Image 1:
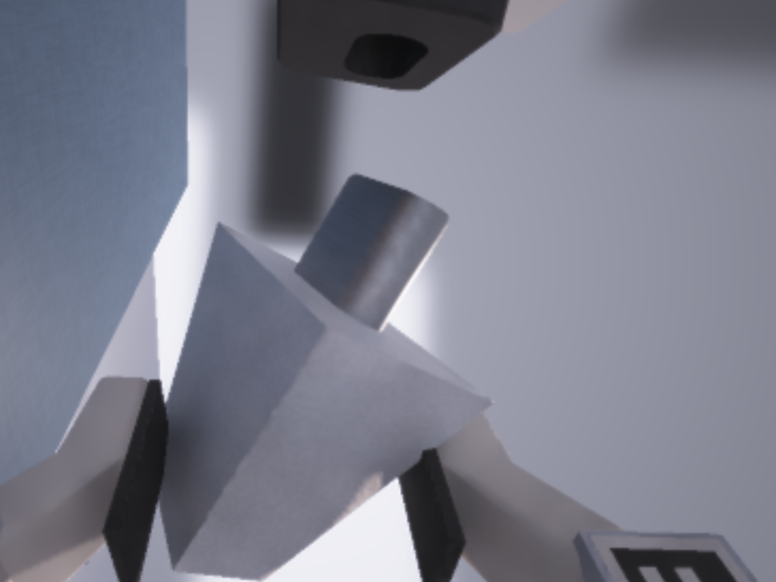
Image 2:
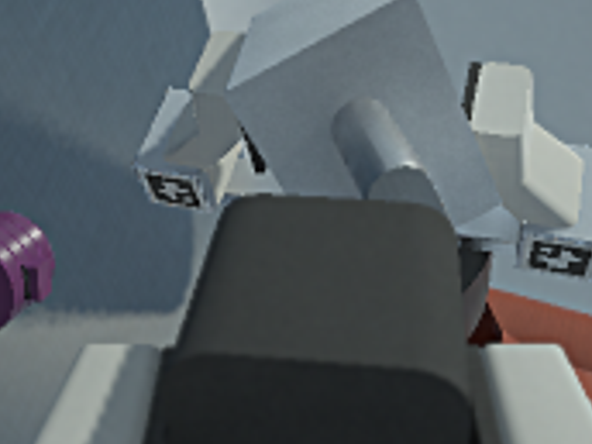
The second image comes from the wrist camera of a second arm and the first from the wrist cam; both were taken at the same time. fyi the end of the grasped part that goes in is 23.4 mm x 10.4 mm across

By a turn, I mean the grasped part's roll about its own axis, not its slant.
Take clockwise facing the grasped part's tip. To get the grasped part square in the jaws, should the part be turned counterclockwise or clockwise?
Clockwise

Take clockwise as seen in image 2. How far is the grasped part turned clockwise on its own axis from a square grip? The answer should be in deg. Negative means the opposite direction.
-26

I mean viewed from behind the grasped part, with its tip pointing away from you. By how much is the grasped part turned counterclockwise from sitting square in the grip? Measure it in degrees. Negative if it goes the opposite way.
-26

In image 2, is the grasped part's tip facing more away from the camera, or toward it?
Toward
